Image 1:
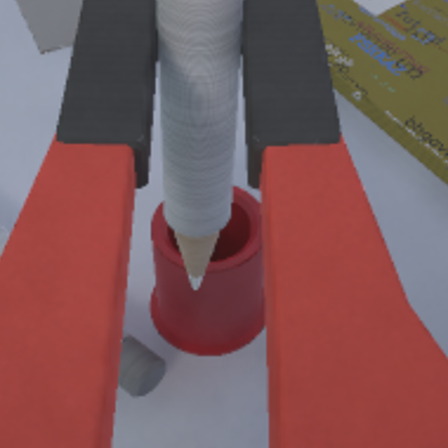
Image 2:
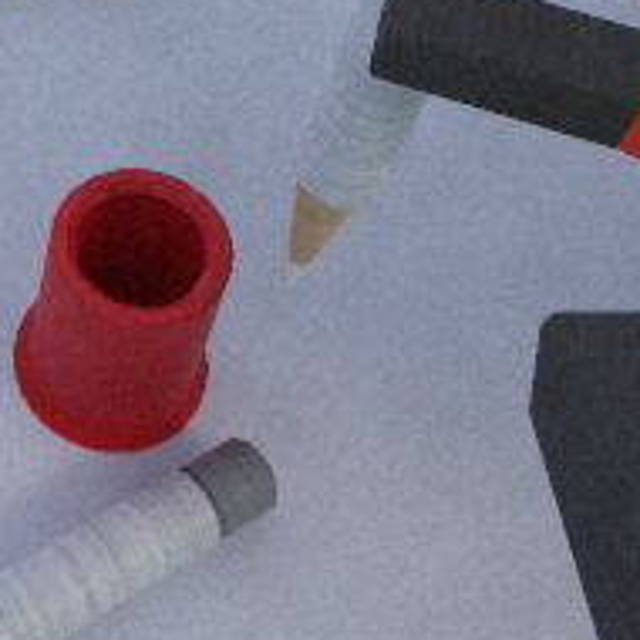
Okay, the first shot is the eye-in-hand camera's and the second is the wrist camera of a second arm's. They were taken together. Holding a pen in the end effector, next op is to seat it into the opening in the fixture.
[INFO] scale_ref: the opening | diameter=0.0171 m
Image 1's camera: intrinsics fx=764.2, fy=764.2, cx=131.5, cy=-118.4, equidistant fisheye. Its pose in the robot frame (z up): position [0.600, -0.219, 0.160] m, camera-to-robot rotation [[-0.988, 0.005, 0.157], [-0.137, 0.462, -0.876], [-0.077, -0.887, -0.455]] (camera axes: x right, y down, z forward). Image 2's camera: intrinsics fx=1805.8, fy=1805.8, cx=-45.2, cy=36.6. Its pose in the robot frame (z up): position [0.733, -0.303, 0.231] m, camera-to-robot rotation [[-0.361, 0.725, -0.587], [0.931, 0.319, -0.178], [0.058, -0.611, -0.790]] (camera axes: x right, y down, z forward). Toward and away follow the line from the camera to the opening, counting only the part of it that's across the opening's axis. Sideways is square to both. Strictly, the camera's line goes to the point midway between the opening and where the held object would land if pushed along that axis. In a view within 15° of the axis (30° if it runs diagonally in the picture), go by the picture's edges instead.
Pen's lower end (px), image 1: [195, 287]
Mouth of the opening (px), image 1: [209, 224]
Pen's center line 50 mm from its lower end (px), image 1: [199, 98]
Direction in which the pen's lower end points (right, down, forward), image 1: [0.05, 0.88, 0.48]
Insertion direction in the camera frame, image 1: [0.08, 0.89, 0.46]
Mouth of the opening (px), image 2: [142, 243]
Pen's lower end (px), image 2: [288, 281]
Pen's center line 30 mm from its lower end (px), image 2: [351, 140]
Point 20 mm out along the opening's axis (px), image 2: [165, 156]
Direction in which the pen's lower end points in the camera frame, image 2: [-0.09, 0.63, 0.77]
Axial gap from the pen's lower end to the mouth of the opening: 5.0 mm
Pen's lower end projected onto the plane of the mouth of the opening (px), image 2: [280, 301]
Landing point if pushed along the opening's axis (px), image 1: [196, 301]
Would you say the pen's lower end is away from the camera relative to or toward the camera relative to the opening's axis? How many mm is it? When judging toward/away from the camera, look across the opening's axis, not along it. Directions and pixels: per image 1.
Toward, 18.5 mm
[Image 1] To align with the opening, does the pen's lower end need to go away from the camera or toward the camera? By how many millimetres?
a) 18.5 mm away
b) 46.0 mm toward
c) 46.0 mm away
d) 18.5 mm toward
a
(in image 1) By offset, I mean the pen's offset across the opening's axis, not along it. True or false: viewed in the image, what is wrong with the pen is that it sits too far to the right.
False
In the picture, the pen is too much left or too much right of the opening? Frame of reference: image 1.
Too much left
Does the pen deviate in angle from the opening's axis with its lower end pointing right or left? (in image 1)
Left
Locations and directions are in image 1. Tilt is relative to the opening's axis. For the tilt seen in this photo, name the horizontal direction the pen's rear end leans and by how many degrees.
Right, 2°
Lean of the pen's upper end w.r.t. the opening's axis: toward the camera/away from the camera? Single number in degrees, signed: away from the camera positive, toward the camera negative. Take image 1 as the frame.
-1
